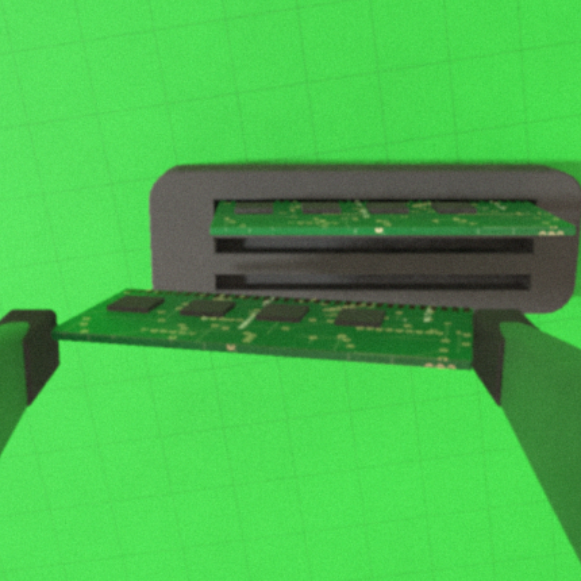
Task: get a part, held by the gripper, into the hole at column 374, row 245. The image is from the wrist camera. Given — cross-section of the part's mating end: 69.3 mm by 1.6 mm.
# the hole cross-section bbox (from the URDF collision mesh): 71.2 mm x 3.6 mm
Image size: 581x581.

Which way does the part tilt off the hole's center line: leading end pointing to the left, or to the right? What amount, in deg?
Right, 13°
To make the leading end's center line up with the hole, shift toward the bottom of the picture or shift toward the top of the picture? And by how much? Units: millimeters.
Up, 5.8 mm
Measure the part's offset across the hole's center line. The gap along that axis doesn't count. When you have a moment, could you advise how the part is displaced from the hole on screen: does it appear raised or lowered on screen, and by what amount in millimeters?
Lowered, 5.8 mm
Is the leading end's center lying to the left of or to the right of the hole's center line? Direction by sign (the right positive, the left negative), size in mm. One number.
-18.9
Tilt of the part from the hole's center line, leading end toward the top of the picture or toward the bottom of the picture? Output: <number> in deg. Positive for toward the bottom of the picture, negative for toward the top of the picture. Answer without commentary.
2
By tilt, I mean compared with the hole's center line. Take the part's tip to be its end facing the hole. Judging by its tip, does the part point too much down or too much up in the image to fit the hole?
down
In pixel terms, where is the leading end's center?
(292, 301)
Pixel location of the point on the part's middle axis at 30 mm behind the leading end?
(253, 342)
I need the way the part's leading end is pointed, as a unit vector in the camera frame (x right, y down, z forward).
[0.23, -0.23, 0.95]
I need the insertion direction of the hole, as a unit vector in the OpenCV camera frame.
[0.00, -0.27, 0.96]
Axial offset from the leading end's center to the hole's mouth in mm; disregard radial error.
Can't tell exactly when looking along the axis: about 20 to 40 mm. A side view would settle it.
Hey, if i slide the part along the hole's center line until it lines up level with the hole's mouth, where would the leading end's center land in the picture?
(289, 271)
